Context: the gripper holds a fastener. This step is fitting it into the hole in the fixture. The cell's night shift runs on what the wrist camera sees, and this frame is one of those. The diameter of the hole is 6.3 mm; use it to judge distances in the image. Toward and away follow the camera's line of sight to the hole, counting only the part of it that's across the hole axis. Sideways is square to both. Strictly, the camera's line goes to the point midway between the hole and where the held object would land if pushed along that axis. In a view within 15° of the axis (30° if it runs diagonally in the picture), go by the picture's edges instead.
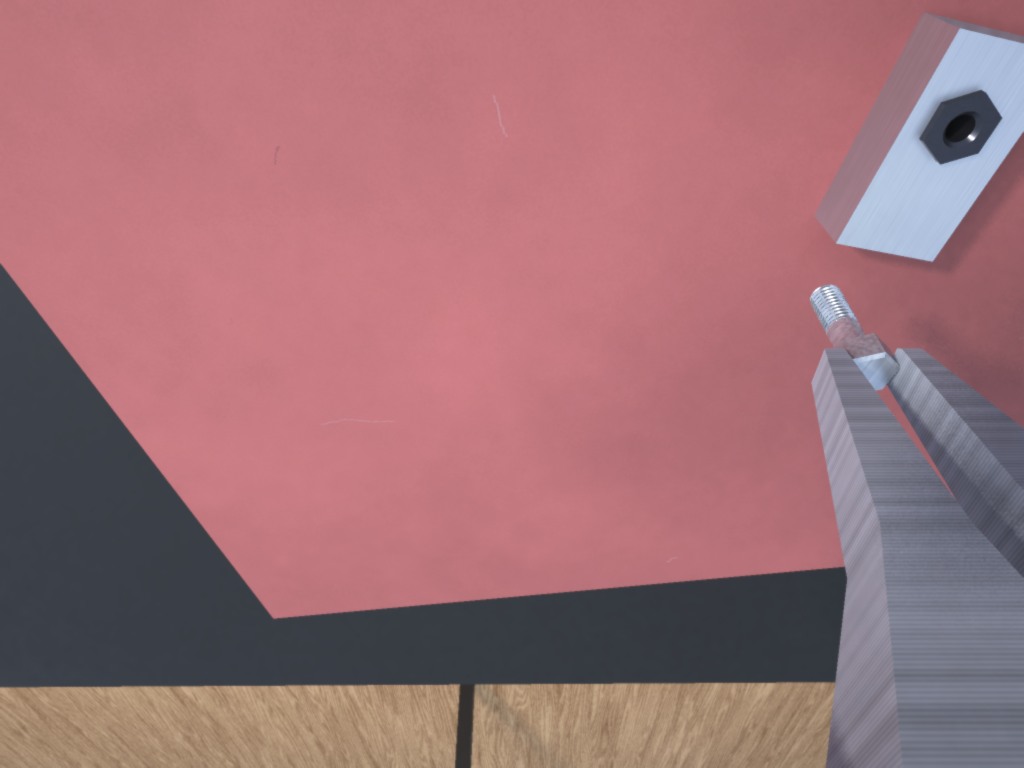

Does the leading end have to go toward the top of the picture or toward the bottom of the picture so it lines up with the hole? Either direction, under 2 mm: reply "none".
Up
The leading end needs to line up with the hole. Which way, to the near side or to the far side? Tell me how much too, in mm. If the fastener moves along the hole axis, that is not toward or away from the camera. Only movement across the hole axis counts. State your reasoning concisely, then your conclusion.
Leading end at (824, 295), hole at (962, 129)
Gap along the axis ≈ 35.6 mm
Pushed straight in, it lands at (771, 216)
Its miss has a component of 61.5 px to the near side
Scale that way ≈ 3.53 px/mm
Offset = 61.5 / 3.53 = 17.4 mm
Final answer: Far side, 17.4 mm
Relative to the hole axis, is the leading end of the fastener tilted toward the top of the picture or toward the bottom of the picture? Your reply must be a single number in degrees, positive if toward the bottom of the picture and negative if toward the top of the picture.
-4
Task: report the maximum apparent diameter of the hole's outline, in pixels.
35 px
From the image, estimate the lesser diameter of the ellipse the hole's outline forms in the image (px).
22 px
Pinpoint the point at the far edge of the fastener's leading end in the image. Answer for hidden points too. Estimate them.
(833, 302)
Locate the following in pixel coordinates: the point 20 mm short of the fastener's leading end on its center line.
(861, 361)
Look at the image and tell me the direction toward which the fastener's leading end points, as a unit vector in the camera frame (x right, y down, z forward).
[0.01, -0.70, 0.72]
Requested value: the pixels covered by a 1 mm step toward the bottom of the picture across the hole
5.6
